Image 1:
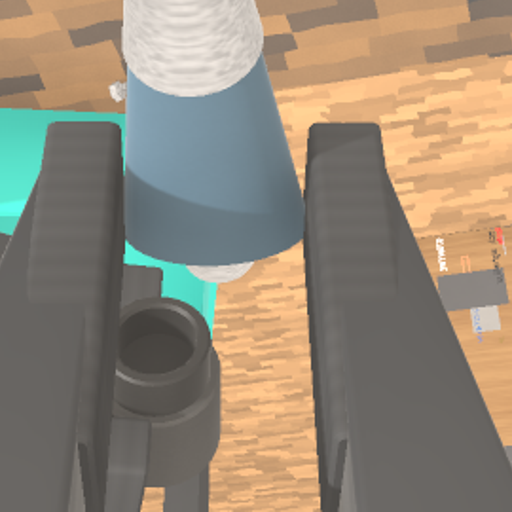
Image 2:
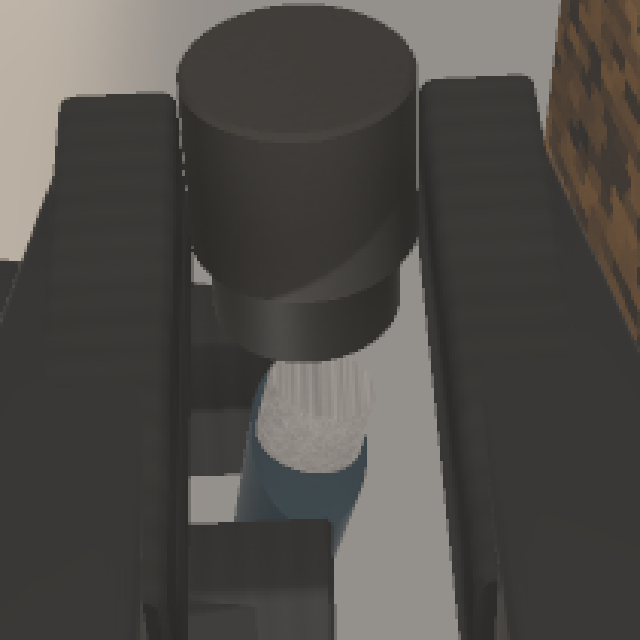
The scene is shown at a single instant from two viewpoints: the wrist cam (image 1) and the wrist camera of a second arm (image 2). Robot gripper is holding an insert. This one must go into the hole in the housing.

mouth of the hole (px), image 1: (155, 338)
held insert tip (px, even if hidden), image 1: (219, 250)
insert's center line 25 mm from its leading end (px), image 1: (207, 150)
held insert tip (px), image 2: (323, 381)
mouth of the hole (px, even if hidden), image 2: (307, 301)
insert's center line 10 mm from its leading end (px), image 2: (301, 462)
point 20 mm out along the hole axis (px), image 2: (315, 471)
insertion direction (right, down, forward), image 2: [-0.01, -0.84, -0.54]
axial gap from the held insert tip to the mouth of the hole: 17.6 mm
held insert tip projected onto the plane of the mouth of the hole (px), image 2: (316, 233)
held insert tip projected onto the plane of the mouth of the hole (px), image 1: (219, 332)

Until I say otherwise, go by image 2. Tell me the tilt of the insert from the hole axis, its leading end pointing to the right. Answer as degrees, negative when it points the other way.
14

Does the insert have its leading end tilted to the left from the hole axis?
no

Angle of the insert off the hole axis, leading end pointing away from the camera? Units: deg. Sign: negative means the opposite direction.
4

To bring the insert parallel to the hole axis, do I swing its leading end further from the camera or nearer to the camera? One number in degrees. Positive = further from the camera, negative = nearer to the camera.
-4

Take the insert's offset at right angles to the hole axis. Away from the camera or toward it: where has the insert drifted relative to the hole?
Away from it
